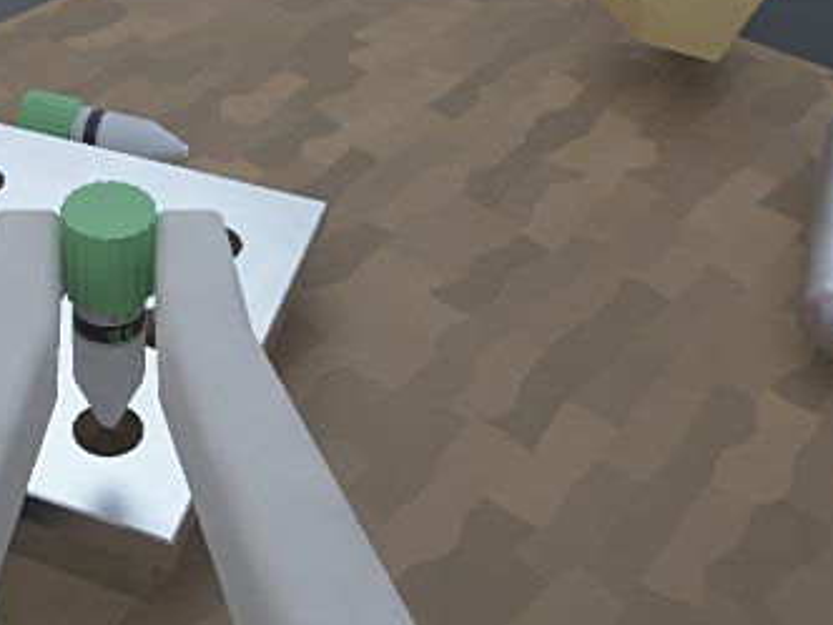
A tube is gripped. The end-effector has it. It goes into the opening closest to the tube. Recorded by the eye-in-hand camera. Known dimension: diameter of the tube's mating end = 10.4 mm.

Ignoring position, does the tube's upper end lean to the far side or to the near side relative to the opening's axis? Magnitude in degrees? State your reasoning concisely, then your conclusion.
Bottom at [108, 420]
30 mm back along its center line: [108, 257]
If it were straight, that would be at [108, 257]
The difference has a component of 0.0 px to the near side
At about 4.69 px/mm, that's 0.0 / 4.69 = 0.0 mm
Its upper end leans asin(0.0 / 30) = 0° that way
Answer: 0°
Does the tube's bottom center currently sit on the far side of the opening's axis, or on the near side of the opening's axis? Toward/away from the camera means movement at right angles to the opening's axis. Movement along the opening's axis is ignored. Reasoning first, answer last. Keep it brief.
Bottom at [108, 420], opening at [108, 429]
Gap along the axis ≈ 7.3 mm
Pushed straight in, it lands at [108, 457]
Its miss has a component of 27.7 px to the near side
Scale that way ≈ 5.09 px/mm
Offset = 27.7 / 5.09 = 5.4 mm
Answer: near side
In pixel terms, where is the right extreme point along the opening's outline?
[144, 429]
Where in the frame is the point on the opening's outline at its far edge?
[108, 402]
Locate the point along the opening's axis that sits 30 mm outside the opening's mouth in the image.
[108, 273]
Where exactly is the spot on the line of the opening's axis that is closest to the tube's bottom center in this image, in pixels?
[108, 393]
